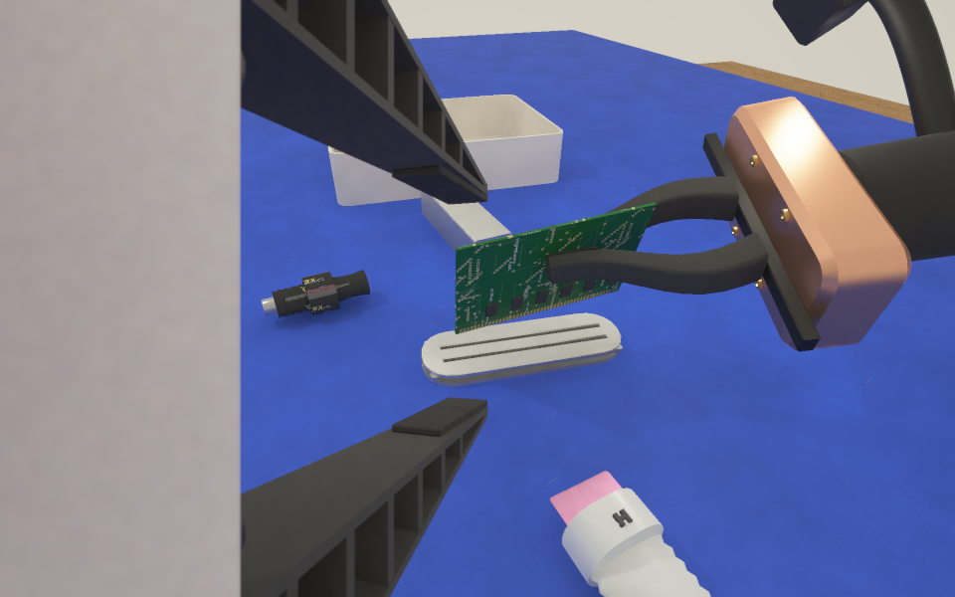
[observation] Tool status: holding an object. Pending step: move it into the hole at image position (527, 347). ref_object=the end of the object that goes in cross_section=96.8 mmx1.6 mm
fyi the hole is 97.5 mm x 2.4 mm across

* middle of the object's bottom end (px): [539, 310]
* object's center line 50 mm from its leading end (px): [555, 248]
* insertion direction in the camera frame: [0.00, 0.81, 0.59]
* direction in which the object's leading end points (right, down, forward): [-0.04, 0.60, 0.80]
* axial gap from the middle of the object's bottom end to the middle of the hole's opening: 25.1 mm
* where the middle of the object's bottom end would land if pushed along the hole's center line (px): [536, 345]
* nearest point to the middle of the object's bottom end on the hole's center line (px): [530, 313]
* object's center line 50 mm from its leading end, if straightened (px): [547, 228]
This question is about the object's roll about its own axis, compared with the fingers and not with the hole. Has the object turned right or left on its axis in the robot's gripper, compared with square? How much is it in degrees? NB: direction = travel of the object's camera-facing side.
right, 19°
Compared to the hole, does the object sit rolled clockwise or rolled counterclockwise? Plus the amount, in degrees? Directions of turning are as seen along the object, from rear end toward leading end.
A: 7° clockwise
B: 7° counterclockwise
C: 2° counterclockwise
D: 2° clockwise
B
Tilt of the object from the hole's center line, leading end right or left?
left
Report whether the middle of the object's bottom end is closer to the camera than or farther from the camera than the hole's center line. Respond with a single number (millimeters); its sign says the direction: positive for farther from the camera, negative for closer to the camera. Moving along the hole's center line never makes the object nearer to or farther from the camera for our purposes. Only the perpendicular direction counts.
+2.7
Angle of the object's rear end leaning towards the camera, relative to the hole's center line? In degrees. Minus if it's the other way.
+17
